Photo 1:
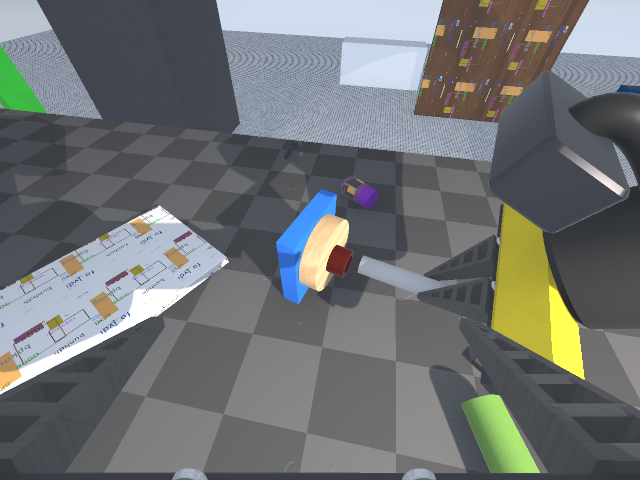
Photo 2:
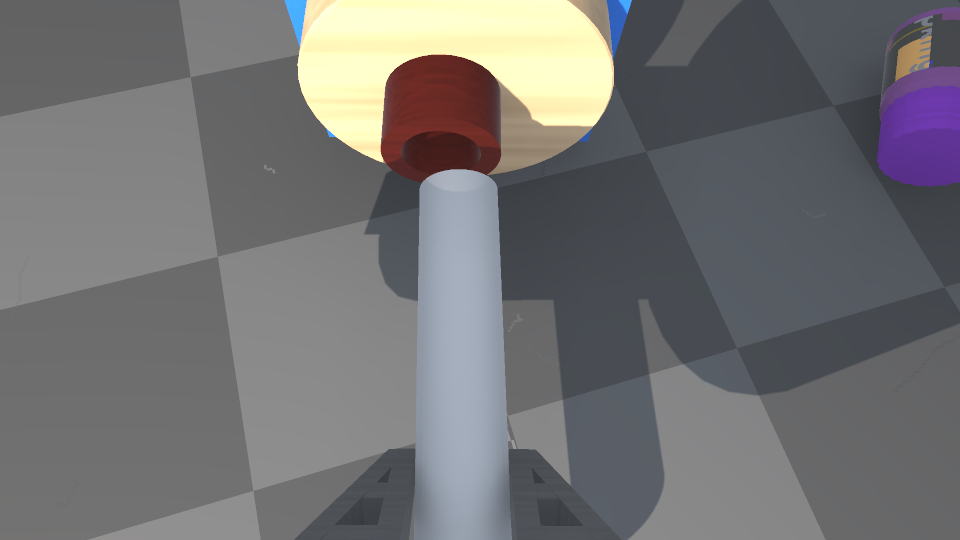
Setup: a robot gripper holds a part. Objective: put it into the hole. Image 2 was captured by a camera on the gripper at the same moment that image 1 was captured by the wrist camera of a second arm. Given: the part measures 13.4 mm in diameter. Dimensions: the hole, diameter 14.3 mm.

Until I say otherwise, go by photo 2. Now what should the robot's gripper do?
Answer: Move the part 3.2 mm to the left and 1.8 mm further from the camera. Then slide it straight in.
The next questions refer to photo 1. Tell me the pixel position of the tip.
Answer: (360, 264)
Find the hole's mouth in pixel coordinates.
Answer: (348, 264)
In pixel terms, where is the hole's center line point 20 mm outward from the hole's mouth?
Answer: (373, 274)
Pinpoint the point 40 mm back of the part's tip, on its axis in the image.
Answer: (415, 283)
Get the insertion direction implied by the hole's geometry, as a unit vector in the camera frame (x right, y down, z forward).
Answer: [-0.89, -0.34, 0.30]
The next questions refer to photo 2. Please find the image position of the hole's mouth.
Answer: (441, 154)
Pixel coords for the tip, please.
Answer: (458, 190)
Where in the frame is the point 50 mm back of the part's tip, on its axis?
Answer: (462, 497)
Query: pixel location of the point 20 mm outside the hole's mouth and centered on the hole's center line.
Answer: (437, 255)
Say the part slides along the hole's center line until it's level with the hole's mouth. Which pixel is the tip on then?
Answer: (459, 149)
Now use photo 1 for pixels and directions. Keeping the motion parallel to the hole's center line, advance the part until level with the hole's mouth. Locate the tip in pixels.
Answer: (350, 259)
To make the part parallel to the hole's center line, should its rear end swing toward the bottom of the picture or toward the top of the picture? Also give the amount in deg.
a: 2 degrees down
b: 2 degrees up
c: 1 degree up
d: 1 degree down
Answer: a
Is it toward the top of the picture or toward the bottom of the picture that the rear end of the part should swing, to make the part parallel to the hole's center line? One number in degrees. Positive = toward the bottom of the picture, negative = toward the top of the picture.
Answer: 2
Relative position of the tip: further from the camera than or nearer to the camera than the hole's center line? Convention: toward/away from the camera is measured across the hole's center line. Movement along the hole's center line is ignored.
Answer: further
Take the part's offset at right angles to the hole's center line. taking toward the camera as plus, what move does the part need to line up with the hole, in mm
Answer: +0.7 mm
